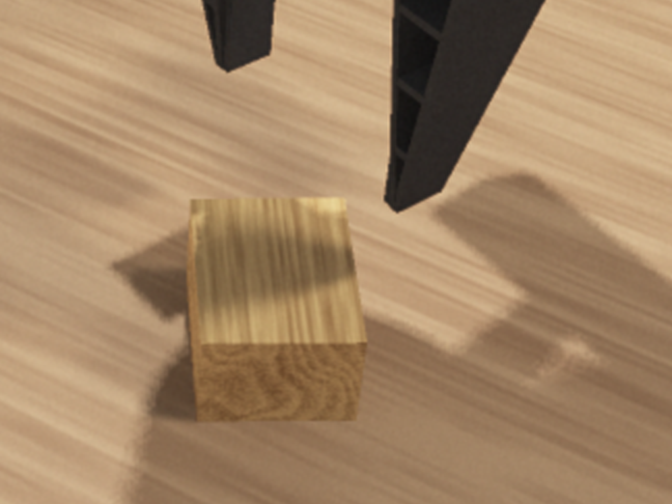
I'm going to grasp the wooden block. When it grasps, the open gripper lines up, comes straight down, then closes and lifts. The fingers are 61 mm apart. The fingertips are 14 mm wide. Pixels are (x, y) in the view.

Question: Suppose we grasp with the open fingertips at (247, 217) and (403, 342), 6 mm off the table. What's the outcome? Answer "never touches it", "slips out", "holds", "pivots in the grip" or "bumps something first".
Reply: slips out
